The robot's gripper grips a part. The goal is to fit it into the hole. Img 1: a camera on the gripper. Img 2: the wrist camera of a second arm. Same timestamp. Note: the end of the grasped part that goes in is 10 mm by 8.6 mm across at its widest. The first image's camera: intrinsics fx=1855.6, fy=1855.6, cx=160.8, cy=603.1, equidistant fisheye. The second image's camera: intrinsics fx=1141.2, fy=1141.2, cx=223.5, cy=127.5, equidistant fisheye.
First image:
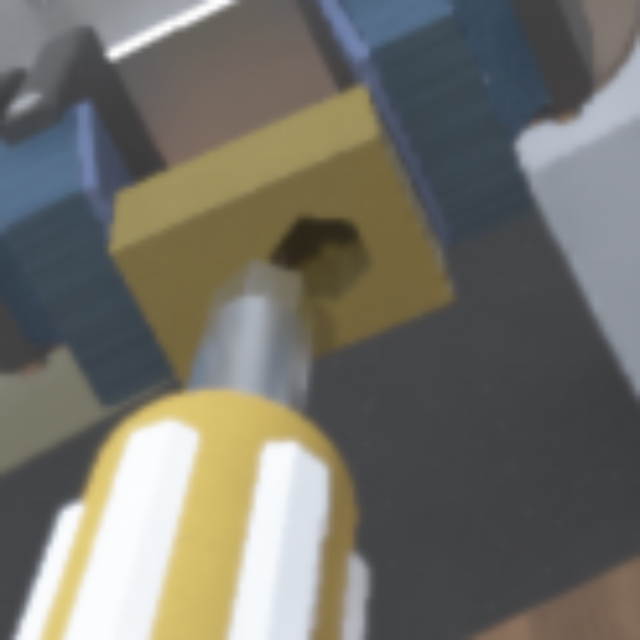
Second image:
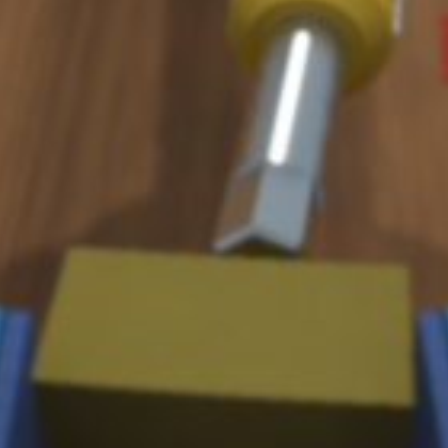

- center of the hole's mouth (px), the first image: (321, 261)
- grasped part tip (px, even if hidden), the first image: (265, 304)
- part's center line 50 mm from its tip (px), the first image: (208, 575)
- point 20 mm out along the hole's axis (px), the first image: (332, 349)
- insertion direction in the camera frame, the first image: [0.02, -0.56, 0.83]
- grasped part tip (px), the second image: (260, 267)
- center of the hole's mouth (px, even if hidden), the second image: (192, 337)
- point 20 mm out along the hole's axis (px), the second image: (213, 203)
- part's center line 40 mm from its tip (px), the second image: (308, 37)
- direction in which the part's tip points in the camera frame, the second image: [-0.17, 0.61, -0.77]
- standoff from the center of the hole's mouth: 8.4 mm
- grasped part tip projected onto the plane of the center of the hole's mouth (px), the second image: (254, 328)
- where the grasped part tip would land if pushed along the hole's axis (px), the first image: (263, 269)
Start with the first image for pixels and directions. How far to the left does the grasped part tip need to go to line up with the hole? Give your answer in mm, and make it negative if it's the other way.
-5.8
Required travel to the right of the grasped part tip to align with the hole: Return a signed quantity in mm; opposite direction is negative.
5.8
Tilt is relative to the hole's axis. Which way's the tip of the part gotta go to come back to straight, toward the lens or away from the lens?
Toward
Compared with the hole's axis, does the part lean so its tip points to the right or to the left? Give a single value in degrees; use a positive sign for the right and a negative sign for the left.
6
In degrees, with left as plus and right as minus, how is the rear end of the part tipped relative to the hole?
+6°
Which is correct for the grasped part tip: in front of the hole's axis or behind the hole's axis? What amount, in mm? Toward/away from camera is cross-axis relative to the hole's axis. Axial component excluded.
behind, 0.3 mm
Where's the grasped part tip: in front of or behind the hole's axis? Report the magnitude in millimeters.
behind, 0.3 mm
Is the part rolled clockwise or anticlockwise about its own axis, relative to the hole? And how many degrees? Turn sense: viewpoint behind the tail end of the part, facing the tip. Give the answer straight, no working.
clockwise, 11°
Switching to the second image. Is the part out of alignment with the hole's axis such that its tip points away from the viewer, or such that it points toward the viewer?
away
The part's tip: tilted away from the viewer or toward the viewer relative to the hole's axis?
away
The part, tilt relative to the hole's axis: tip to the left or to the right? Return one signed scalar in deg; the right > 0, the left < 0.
-4
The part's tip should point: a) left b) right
b
